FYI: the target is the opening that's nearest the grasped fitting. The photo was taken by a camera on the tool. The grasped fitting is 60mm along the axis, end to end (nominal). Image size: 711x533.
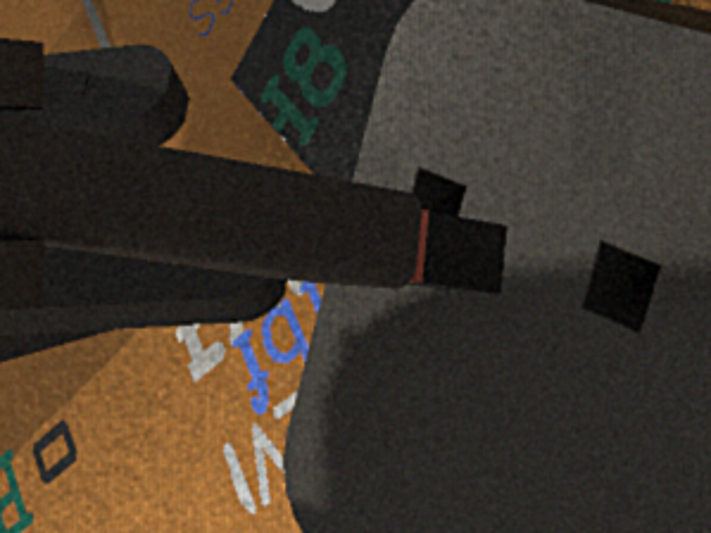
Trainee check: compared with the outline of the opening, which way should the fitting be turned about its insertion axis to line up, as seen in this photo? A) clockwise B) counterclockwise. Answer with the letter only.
A

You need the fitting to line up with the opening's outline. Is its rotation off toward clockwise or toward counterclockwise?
It's off toward counterclockwise.

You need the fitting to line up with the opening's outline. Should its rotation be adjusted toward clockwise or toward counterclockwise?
It should be adjusted toward clockwise.

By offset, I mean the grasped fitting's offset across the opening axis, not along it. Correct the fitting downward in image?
Yes

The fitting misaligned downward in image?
No

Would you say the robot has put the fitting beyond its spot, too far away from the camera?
Yes

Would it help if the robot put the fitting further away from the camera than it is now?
No

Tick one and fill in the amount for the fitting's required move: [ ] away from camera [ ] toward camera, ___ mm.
Toward camera, 3.9 mm

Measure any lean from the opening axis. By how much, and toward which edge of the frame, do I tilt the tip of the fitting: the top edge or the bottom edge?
5.9° toward the top edge

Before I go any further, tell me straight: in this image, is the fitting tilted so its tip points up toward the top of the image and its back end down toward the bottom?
No

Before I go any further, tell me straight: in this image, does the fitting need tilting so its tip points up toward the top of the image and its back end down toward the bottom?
Yes

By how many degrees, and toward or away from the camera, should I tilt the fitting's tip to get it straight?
2.4 degrees, away from the camera.
